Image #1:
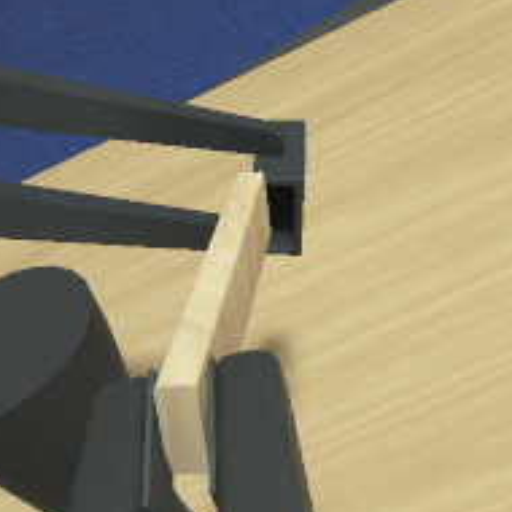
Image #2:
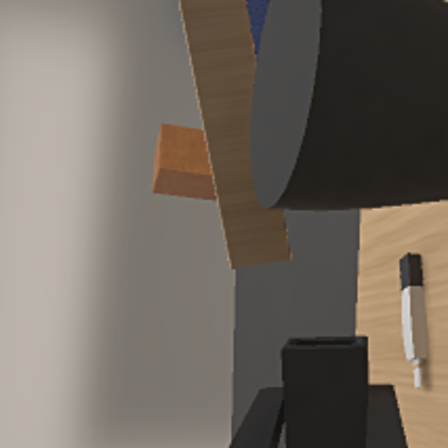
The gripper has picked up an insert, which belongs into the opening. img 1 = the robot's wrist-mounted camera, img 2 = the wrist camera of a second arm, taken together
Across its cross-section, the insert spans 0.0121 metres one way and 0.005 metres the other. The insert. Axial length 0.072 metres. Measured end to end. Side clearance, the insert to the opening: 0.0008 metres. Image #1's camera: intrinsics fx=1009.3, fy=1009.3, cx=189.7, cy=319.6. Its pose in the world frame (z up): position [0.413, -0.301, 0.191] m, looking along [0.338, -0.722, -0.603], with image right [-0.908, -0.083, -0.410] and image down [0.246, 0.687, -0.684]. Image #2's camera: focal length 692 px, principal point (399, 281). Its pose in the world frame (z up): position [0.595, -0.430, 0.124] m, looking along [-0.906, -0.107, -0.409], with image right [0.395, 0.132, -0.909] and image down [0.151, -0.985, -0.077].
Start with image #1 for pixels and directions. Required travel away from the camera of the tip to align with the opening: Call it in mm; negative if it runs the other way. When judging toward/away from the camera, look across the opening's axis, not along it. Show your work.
Image #1: tip at (253, 204), opening at (277, 218)
Image #2: tip at (261, 262), opening at (325, 341)
Let g be the gap along the axis, d the offset away from image #1's camera, and s the offset to the right in image #1
s ≈ -4.5 mm
In image #1 it looks -2.1 mm out along the axis: 0.48 g + 0.88 d + 0.02 s = -2.1
In image #2 it looks 16.3 mm out along the axis: 0.98 g - 0.03 d + 0.2 s = 16.3
Solving: g = 17.2 mm, d = -11.7 mm
Answer: 11.7
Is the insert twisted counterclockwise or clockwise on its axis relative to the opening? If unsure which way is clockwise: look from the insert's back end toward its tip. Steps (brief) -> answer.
Across its tip, its midline runs from (239, 206) to (267, 203)
Matched to the opening, that would run from (239, 204) to (267, 205)
So it's rolled about 8° counterclockwise
Answer: Counterclockwise
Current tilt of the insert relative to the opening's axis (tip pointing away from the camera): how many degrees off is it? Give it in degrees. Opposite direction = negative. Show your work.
If it were straight, the insert would be seen about 28° from end-on
It's seen about 22° from end-on
Its back end leans 28 - 22 = 6° closer to the camera, so its tip points farther from the camera
Answer: 6
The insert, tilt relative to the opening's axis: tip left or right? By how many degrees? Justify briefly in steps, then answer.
Tip at (253, 204)
50 mm back along its center line: (211, 339)
If it were straight, that would be at (235, 376)
The difference has a component of 26.4 px left
At about 7.41 px/mm, that's 26.4 / 7.41 = 3.6 mm
Its back end leans asin(3.6 / 50) = 4° that way, so its tip points right
Answer: Right, 4 degrees
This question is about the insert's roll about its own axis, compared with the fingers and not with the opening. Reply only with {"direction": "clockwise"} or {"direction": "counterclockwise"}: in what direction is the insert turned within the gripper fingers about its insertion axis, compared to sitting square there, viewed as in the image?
{"direction": "clockwise"}
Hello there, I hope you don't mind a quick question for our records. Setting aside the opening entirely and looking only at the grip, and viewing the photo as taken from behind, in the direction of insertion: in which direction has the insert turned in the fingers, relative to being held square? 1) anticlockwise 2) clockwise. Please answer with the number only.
2
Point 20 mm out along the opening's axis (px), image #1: (273, 271)
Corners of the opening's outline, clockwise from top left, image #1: (260, 186), (295, 187), (292, 248), (259, 247)
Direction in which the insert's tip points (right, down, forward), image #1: [0.17, -0.46, 0.87]
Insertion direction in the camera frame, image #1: [0.10, -0.56, 0.82]
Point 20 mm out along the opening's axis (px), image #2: (321, 246)
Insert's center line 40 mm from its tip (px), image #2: (223, 56)
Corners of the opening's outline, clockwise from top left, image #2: (295, 338), (359, 337), (357, 343), (290, 345)
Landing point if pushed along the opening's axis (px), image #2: (265, 347)
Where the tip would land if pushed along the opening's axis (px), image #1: (258, 162)
